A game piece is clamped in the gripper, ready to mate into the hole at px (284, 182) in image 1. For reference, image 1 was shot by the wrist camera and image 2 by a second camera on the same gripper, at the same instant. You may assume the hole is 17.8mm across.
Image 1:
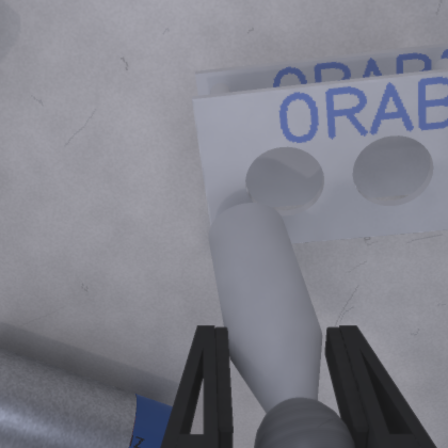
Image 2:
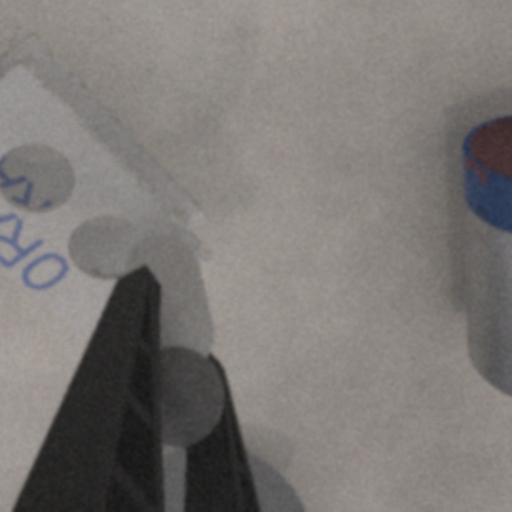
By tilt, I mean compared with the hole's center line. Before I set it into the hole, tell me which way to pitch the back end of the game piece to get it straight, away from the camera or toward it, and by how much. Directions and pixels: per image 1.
Toward the camera by 10°

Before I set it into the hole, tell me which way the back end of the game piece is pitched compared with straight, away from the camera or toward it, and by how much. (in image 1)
Away from the camera by 10°

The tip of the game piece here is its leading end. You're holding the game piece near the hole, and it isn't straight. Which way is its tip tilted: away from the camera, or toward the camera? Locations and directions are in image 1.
toward

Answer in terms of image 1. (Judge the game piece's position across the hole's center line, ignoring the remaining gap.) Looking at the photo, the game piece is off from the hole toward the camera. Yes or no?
No

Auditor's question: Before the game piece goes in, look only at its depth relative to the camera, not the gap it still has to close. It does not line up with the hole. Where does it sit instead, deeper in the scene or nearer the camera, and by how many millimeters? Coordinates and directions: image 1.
Deeper in the scene, 8.1 mm

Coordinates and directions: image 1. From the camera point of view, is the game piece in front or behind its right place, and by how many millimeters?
Behind, 8.1 mm

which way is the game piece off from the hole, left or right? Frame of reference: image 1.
left

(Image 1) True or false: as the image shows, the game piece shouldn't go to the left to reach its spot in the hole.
True

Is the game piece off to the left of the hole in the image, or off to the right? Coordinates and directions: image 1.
It's off to the left.

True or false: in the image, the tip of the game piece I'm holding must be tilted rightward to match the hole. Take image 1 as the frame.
True

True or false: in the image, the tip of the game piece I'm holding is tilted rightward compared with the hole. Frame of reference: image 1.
False

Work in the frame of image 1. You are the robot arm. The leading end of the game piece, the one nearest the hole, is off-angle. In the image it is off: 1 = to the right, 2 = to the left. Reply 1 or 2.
2
